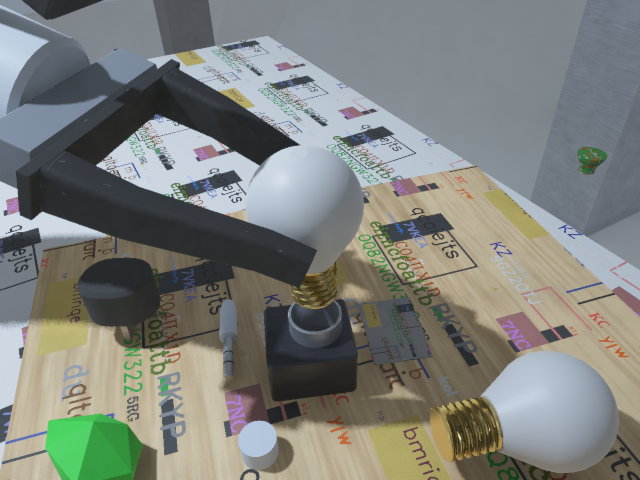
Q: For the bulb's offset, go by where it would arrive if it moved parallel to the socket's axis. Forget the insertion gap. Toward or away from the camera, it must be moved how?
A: Toward the camera
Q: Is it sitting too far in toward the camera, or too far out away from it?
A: Too far out away from it
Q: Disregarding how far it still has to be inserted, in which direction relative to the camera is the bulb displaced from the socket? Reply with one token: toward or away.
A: away
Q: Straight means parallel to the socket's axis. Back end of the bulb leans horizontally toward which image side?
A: Left
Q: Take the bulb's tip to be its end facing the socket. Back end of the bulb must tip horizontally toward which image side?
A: Right
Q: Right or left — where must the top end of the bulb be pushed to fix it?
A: It must be pushed to the right.
